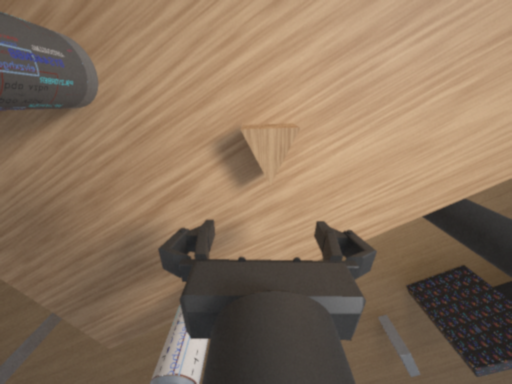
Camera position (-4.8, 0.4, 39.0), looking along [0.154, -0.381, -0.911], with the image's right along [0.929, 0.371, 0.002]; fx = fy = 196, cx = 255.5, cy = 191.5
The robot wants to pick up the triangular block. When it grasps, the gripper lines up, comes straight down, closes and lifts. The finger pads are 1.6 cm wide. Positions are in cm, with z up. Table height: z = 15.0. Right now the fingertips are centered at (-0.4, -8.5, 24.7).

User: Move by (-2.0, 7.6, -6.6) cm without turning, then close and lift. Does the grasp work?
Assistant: Yes.
